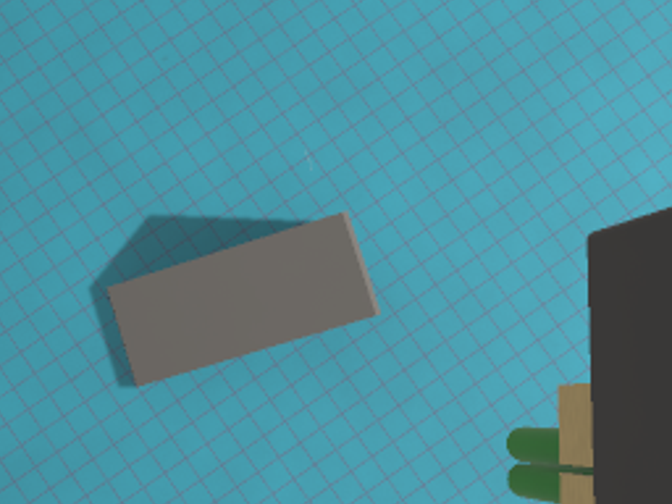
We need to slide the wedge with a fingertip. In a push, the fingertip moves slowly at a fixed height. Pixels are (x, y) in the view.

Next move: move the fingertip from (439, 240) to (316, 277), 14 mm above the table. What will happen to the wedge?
It slides along with almost no turn.
